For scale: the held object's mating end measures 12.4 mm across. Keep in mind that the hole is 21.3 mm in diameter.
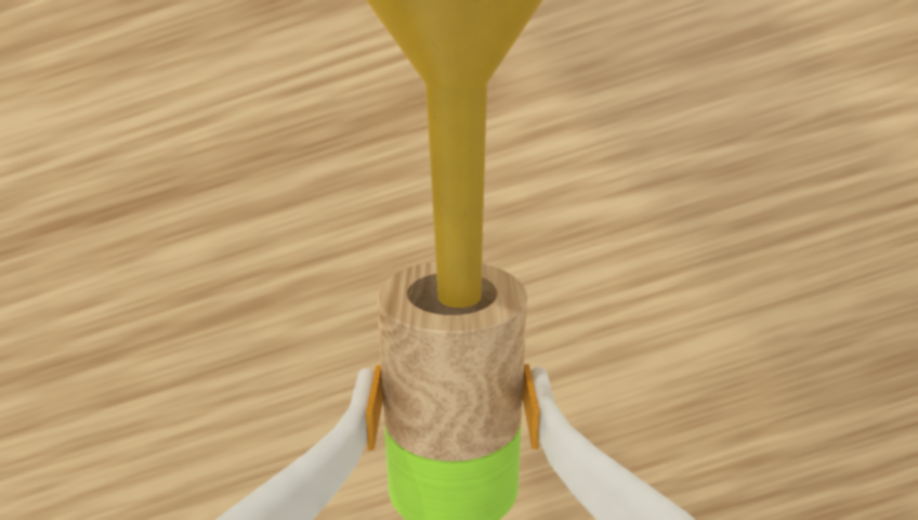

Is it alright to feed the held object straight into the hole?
Yes. It's lined up and straight, so guide it straight in.
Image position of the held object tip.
(459, 297)
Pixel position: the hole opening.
(452, 292)
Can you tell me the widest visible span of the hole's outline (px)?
90 px
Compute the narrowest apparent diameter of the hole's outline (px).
43 px
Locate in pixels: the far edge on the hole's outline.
(452, 272)
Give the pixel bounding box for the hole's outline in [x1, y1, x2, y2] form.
[406, 272, 497, 315]
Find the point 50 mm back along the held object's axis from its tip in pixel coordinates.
(456, 77)
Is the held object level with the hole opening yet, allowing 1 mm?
Yes
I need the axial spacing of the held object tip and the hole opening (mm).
0.2 mm
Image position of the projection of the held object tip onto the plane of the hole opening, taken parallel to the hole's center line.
(459, 297)
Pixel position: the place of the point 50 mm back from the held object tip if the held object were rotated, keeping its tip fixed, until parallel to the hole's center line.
(459, 77)
